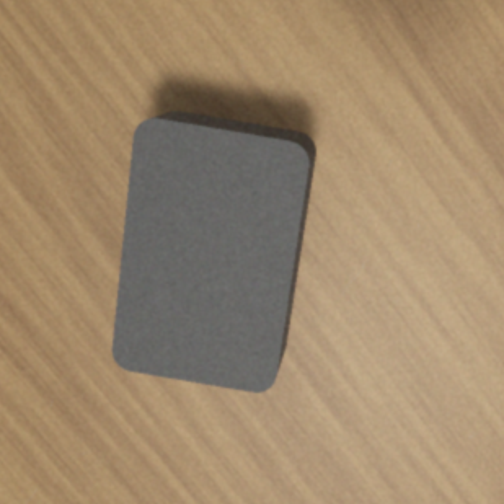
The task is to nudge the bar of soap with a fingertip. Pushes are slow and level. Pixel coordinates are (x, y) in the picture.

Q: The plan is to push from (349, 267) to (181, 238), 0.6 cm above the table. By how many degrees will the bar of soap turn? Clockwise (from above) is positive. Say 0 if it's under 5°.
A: 0
